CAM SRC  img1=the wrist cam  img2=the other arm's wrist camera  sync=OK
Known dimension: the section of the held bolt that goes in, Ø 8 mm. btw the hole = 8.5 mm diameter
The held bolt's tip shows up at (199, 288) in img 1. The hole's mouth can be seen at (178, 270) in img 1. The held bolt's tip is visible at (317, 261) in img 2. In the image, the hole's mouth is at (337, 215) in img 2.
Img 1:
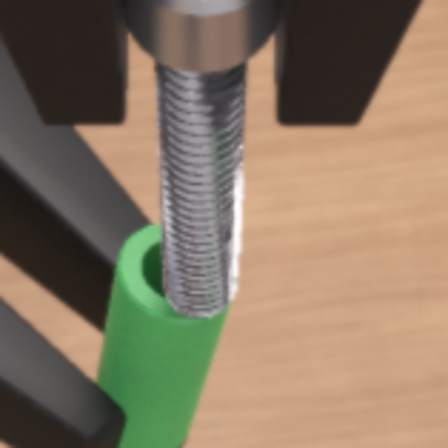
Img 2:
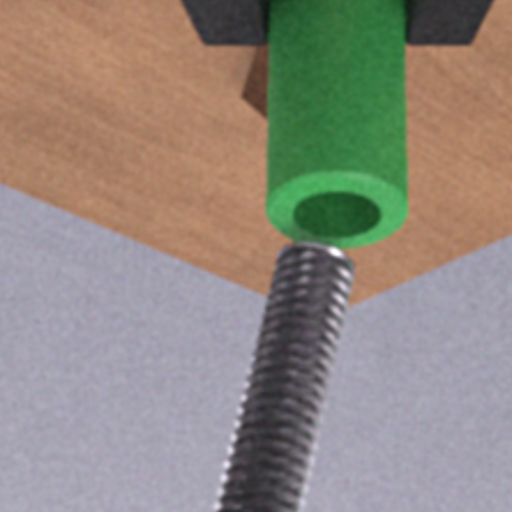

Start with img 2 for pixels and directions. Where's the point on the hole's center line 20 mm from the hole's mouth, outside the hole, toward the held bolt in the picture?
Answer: (336, 414)
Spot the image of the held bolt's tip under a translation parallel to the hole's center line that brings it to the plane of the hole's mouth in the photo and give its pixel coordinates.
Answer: (317, 237)
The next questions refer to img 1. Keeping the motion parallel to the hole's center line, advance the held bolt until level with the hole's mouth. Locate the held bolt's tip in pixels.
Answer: (195, 302)
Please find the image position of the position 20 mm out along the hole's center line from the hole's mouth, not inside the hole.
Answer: (211, 140)
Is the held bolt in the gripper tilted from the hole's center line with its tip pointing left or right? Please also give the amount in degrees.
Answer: Right, 8.2 degrees
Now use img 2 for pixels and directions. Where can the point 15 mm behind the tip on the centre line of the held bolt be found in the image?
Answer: (284, 398)
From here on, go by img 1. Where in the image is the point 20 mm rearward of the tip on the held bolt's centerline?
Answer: (200, 175)
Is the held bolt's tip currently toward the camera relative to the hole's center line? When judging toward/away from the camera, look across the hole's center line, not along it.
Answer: Yes
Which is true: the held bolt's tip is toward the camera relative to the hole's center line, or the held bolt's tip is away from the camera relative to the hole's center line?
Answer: Toward
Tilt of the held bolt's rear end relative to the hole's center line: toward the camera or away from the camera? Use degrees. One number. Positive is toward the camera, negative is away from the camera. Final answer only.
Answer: +8.5
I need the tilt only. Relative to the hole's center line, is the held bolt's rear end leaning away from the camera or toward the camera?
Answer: Toward
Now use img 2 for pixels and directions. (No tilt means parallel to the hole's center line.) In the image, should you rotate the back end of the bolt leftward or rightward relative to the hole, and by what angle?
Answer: Rightward, 11.3°
